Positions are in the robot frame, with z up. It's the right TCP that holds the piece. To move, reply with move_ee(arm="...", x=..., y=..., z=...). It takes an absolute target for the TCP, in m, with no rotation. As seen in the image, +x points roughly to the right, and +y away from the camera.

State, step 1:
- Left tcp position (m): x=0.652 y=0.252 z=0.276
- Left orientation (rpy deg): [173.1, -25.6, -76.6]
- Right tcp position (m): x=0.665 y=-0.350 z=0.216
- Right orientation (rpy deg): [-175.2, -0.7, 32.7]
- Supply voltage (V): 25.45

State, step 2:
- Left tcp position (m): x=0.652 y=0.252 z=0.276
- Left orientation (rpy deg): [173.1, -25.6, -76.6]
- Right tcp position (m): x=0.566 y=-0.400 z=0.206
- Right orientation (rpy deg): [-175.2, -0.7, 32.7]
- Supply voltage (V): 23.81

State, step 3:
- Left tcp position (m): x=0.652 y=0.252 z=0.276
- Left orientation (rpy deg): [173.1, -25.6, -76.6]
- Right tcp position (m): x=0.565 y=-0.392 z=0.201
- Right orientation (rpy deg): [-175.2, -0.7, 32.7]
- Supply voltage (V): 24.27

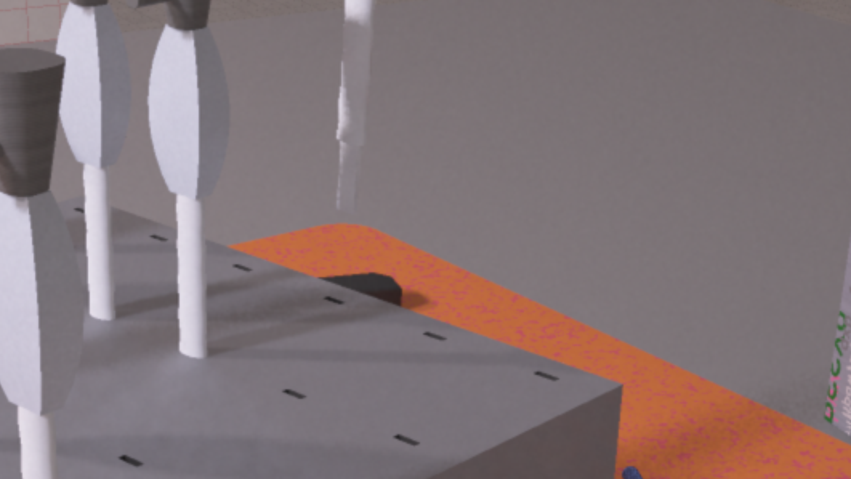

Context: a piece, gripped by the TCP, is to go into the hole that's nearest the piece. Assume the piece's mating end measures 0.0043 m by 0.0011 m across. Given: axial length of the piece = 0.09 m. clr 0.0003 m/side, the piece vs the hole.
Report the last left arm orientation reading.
[173.1, -25.6, -76.6]
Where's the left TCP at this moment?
x=0.652 y=0.252 z=0.276
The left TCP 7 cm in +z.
move_ee(arm="left", x=0.652, y=0.252, z=0.346)
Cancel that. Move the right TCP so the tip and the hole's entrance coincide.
move_ee(arm="right", x=0.563, y=-0.389, z=0.182)
